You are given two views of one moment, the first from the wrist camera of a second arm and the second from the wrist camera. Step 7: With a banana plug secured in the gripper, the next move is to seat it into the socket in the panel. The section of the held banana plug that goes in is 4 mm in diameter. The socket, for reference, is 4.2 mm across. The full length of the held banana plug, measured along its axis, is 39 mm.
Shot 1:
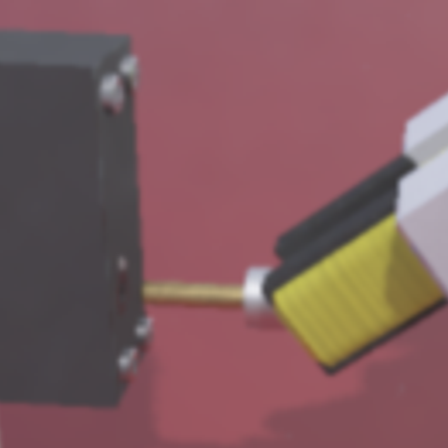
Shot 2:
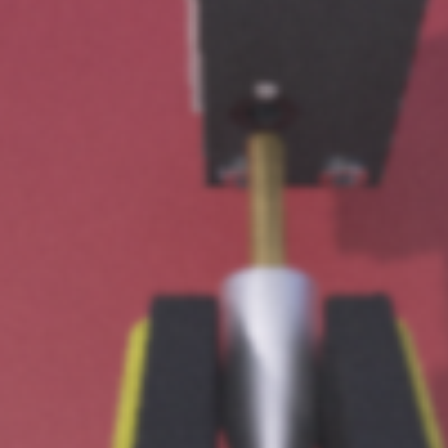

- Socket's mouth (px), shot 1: (122, 291)
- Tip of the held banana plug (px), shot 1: (142, 292)
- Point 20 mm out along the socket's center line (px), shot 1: (240, 298)
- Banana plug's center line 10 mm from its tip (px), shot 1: (201, 295)
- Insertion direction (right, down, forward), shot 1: [-1.00, -0.05, 0.04]
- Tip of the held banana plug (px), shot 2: (265, 138)
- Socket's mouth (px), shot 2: (264, 113)
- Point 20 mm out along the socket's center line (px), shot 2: (267, 275)
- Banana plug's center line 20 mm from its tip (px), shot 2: (268, 305)
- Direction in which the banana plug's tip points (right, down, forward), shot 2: [0.00, -0.83, 0.55]
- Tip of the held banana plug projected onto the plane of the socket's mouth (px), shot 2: (265, 113)
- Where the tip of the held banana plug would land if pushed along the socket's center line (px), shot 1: (122, 291)

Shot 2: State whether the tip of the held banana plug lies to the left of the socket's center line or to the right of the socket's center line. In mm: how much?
0.1 mm right
